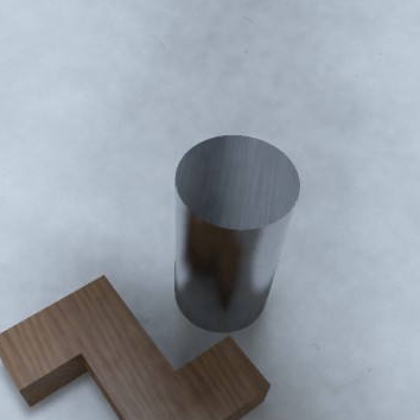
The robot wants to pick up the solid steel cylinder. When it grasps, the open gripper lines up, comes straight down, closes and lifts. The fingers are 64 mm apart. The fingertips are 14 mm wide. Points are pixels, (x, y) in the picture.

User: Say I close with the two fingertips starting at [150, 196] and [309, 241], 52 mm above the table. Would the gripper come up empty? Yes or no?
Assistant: No
